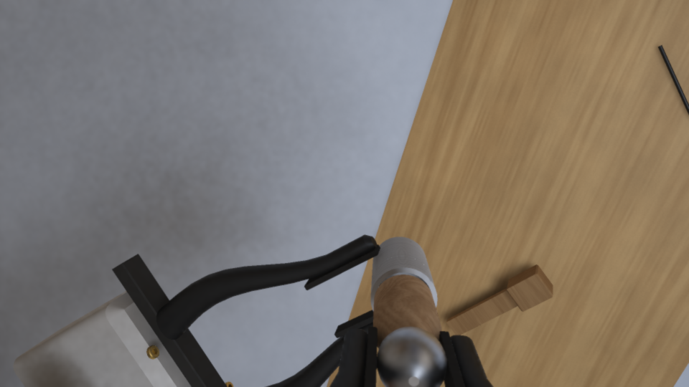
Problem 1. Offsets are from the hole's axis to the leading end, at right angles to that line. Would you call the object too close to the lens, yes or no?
Yes

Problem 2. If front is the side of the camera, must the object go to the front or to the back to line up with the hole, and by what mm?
To the back, 3 mm.

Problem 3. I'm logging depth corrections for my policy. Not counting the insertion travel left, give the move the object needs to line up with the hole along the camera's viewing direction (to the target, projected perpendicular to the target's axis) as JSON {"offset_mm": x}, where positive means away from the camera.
{"offset_mm": 3}
